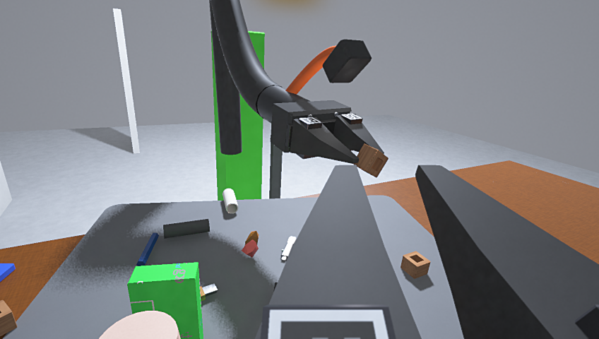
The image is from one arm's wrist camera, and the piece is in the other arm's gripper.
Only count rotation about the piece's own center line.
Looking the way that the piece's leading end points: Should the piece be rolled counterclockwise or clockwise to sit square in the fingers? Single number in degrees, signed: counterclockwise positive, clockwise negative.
-32
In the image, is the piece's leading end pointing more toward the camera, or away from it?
Toward
